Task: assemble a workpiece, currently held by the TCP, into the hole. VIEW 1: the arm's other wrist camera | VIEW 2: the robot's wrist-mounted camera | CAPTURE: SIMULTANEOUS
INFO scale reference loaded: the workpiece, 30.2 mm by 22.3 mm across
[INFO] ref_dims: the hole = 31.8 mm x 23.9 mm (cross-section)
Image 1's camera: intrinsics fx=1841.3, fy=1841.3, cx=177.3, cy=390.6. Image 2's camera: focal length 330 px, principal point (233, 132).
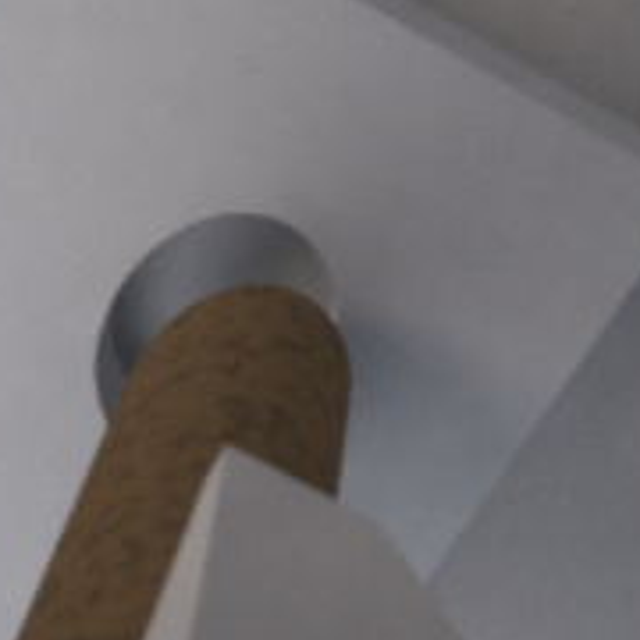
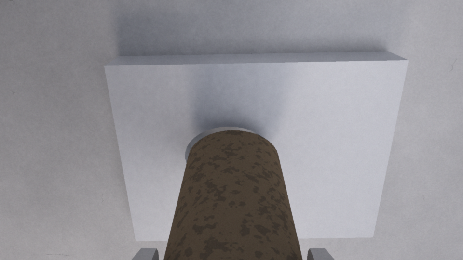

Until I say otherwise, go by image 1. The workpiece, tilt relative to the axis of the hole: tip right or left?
right

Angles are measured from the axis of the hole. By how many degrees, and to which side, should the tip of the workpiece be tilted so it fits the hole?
2.4° to the left

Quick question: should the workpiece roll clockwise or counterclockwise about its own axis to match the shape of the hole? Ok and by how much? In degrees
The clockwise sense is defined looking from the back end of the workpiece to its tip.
1.1° counterclockwise

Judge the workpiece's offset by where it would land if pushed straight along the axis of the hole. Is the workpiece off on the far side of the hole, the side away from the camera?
Yes

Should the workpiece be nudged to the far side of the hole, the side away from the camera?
No

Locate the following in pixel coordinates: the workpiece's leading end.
(231, 414)

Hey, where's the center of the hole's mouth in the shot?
(214, 346)

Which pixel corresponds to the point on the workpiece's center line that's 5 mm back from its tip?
(225, 433)

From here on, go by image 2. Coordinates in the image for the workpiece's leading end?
(233, 160)

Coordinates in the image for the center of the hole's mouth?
(228, 156)

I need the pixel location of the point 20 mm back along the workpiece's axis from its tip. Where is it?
(233, 197)

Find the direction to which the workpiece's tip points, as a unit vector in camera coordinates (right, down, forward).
[0.00, -0.45, 0.89]

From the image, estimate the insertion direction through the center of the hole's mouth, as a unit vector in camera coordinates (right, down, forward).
[0.00, -0.41, 0.91]

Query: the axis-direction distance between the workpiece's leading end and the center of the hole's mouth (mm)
9.6

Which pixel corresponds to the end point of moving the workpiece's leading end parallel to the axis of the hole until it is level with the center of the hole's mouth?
(233, 147)

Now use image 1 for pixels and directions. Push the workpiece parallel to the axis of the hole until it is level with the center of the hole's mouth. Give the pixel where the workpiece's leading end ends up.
(237, 377)

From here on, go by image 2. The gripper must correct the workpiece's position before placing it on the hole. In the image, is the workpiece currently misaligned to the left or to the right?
To the right

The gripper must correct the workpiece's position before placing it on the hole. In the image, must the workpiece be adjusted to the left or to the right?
To the left

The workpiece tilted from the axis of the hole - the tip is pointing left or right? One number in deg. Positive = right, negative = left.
0.2
